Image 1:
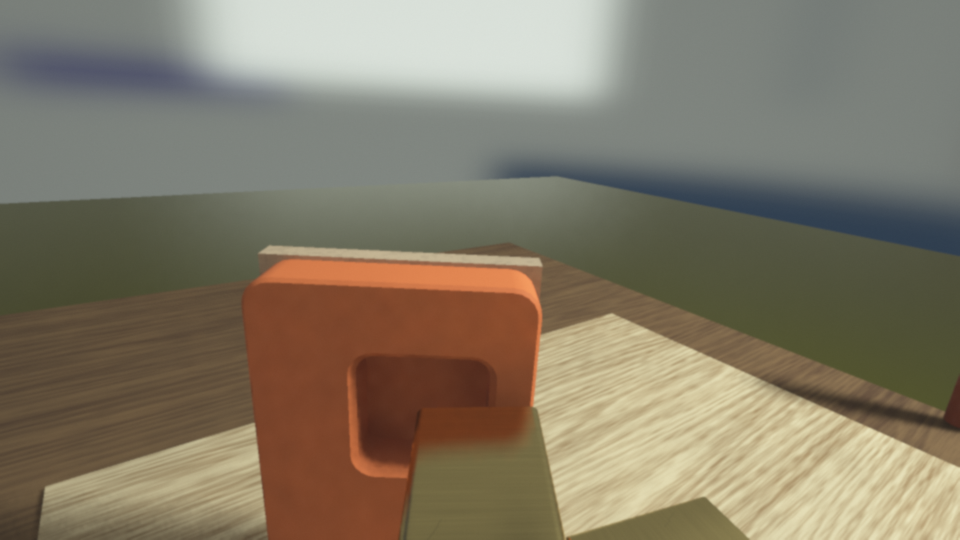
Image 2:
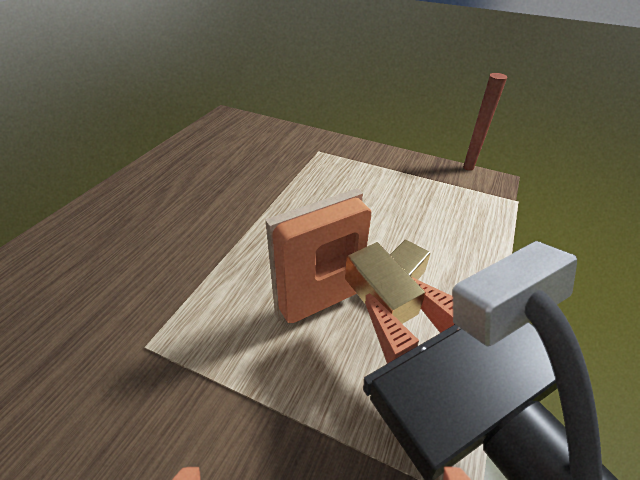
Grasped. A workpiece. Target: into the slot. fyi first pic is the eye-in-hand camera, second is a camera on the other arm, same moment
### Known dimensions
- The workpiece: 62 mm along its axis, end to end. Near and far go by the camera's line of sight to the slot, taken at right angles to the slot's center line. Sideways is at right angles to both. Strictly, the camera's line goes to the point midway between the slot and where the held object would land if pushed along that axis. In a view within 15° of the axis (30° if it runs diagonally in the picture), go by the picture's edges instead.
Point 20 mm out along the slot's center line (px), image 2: (349, 271)

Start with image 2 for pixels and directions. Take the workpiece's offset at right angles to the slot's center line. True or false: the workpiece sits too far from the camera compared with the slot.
True

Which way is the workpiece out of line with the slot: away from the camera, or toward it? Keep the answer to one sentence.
It is out of line away from the camera.
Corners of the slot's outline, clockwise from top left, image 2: (317, 248), (357, 232), (354, 264), (316, 280)
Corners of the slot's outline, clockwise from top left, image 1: (353, 358), (491, 363), (484, 475), (357, 471)
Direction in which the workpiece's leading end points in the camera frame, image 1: [-0.02, -0.36, 0.93]
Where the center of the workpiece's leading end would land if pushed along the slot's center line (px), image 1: (477, 426)
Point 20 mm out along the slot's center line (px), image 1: (414, 465)
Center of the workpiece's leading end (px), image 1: (477, 455)

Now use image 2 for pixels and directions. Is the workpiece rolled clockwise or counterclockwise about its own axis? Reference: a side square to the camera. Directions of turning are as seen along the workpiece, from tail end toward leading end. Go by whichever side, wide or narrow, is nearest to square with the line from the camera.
Clockwise
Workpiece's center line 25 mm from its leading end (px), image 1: (480, 531)
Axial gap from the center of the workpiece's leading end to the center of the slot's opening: 13.3 mm

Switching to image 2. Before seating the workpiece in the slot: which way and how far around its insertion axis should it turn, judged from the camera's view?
clockwise 3°

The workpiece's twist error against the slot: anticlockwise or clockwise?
The twist error is anticlockwise.
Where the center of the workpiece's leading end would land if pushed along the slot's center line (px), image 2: (352, 251)

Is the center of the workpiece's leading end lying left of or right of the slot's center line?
Right
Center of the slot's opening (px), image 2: (336, 257)
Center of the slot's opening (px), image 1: (421, 419)

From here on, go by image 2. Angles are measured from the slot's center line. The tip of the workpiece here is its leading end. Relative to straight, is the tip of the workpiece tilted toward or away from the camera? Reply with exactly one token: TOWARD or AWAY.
TOWARD

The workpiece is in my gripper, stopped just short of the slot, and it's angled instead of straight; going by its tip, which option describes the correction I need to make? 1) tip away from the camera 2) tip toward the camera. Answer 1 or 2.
1
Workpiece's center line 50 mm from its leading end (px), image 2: (396, 301)
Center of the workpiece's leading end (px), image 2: (361, 260)

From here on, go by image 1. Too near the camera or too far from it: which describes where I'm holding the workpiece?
Too far from it.

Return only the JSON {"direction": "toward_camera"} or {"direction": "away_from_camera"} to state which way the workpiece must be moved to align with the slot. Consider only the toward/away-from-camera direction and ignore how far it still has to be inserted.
{"direction": "toward_camera"}

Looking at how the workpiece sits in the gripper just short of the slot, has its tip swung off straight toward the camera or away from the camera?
Its tip has swung 3° toward the camera.
